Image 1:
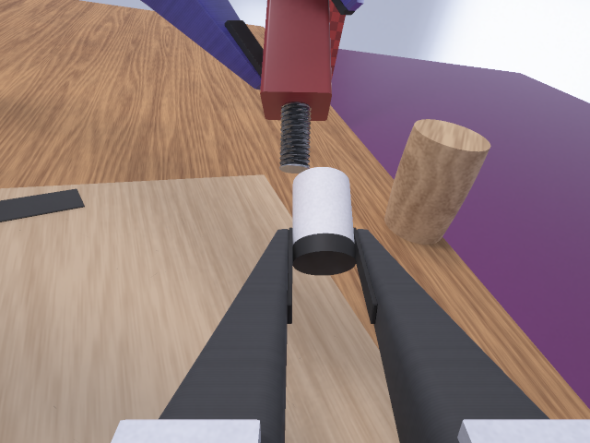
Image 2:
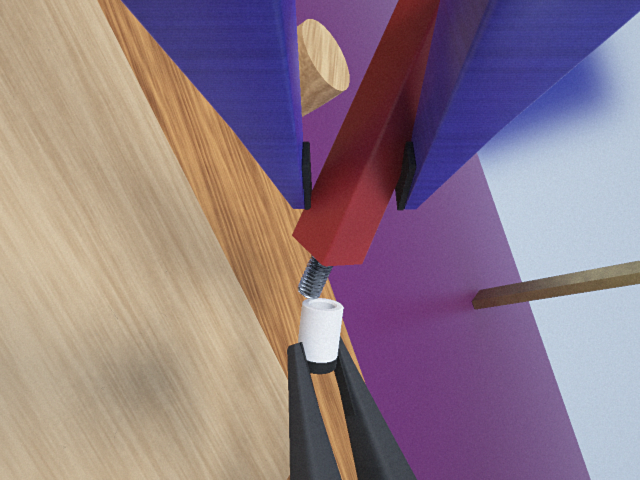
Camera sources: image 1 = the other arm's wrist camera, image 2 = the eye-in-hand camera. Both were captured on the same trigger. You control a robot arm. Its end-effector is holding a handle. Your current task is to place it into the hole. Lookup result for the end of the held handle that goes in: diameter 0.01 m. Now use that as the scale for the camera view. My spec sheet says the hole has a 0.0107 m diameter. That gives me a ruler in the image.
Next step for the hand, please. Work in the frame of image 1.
Swing the handle's rear end 2° left and 21° away from the camera, pivoting on its tip. Shift the handle 8.2 mm right and 0.6 mm towards the camera. Then push it straight in.
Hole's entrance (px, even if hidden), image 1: x=321, y=183
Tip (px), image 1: x=294, y=169
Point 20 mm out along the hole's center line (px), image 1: x=319, y=133
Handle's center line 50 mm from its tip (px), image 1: x=297, y=25
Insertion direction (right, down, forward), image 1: [0.00, 0.87, -0.48]
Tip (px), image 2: x=308, y=292
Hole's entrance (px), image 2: x=322, y=304
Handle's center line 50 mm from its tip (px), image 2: x=357, y=180
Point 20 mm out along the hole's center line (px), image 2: x=328, y=257
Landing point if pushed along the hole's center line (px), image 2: x=306, y=306
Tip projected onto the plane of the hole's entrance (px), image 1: x=294, y=185
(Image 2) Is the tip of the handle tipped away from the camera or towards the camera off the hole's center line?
Away
